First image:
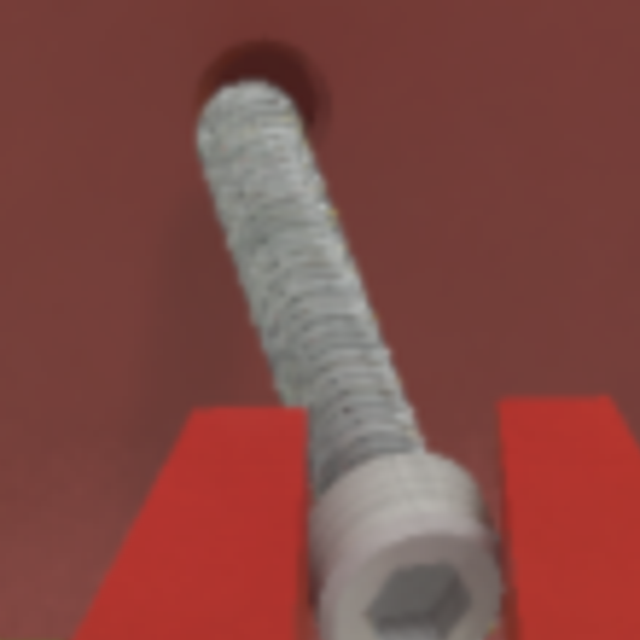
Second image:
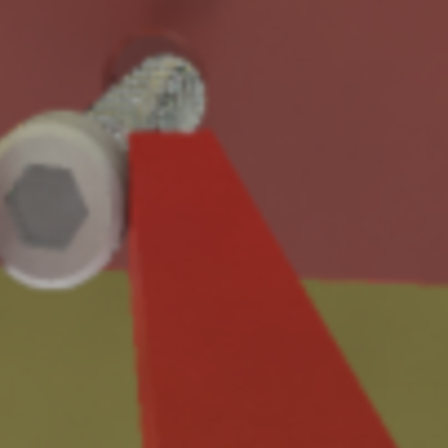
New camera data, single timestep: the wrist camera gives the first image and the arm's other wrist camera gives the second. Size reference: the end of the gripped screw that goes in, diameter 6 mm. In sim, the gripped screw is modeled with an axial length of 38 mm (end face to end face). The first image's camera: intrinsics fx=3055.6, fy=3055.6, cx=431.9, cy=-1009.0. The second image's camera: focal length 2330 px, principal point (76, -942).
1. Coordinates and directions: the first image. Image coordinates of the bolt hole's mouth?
(263, 108)
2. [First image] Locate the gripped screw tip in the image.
(244, 126)
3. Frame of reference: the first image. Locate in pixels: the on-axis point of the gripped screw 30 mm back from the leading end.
(373, 484)
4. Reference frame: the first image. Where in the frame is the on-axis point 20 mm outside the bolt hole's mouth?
(249, 245)
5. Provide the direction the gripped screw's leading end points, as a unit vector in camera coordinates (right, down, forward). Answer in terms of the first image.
[-0.27, -0.24, 0.93]
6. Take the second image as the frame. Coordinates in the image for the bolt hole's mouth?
(153, 80)
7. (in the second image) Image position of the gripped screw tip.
(168, 95)
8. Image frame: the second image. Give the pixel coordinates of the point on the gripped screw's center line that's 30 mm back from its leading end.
(77, 178)
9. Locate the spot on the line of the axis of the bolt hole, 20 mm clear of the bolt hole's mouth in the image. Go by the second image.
(169, 207)
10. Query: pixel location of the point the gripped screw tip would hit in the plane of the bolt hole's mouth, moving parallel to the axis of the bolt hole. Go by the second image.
(166, 80)
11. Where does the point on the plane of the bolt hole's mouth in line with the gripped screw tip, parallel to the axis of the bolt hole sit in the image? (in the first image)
(246, 108)
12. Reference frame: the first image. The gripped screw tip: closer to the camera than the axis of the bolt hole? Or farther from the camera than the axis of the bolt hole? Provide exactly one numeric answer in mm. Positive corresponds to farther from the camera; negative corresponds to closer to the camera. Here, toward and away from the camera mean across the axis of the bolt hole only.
0.1
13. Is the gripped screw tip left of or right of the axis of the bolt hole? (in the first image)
left
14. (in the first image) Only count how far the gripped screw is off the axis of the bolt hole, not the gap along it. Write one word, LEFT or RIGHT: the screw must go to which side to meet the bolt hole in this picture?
RIGHT
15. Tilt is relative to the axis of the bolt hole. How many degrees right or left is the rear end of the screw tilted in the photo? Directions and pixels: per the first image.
16° right.
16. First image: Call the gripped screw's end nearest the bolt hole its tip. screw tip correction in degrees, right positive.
16
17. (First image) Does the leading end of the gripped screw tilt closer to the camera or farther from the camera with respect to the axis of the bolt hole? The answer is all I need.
closer
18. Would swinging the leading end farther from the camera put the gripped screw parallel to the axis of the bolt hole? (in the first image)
yes
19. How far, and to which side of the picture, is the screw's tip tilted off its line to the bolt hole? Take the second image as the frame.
13° to the right
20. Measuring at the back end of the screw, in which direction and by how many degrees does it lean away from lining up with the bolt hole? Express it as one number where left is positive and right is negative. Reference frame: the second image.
+13°
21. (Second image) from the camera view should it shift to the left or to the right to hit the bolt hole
to the left
